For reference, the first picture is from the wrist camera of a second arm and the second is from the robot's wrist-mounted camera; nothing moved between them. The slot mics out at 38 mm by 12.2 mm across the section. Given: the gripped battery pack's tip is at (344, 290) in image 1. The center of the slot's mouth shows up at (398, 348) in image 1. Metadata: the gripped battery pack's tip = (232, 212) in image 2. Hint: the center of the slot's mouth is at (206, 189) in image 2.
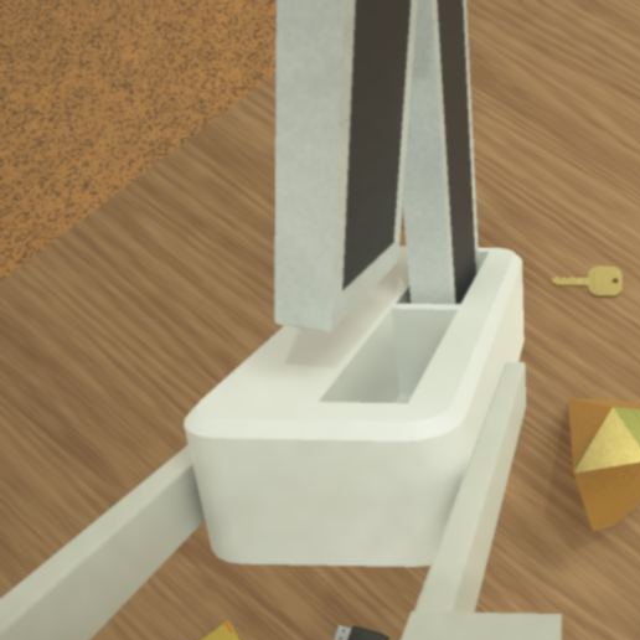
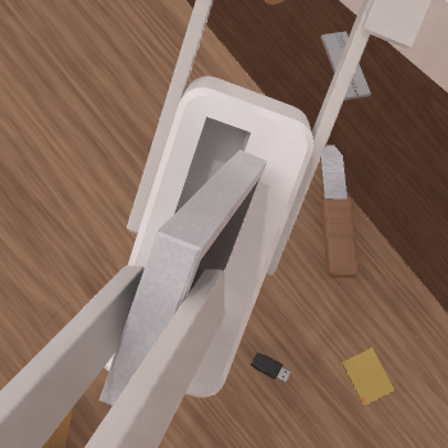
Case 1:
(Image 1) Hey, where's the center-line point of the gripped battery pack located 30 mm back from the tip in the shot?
(353, 90)
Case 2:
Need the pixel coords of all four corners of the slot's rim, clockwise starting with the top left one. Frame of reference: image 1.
(391, 308), (458, 309), (408, 403), (317, 402)
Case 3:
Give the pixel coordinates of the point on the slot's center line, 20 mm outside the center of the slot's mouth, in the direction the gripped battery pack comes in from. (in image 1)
(386, 224)
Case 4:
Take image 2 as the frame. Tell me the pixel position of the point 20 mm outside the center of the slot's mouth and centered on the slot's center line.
(201, 212)
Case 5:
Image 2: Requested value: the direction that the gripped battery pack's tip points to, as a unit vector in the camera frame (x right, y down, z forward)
[0.02, -0.31, 0.95]
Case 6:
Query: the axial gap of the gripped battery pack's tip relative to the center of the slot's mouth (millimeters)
9.2 mm
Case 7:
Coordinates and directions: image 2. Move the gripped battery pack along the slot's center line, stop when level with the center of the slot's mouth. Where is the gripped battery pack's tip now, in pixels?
(233, 202)
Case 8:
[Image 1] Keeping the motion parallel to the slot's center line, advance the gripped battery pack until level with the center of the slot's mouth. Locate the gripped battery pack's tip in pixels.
(351, 345)
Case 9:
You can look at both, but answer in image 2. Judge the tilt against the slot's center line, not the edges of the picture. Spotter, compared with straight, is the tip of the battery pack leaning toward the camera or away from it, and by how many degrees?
Away from the camera, 2°
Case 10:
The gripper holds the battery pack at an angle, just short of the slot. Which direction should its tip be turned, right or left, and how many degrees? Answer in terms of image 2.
Left, 9 degrees
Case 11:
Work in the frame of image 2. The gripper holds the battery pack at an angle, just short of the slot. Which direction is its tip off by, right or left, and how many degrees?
Right, 9 degrees
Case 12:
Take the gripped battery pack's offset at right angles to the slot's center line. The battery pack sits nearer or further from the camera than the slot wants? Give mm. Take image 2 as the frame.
Further, 2.2 mm.
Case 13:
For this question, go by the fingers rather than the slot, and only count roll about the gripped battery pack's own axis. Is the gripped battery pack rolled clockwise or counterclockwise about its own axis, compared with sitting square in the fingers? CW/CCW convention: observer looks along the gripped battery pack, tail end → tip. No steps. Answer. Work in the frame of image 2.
clockwise
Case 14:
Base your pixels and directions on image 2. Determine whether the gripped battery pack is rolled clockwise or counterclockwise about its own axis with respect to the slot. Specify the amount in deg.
clockwise, 1°
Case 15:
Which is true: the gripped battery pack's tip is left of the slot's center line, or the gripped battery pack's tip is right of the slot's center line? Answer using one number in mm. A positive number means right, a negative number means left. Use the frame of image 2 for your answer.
+7.6
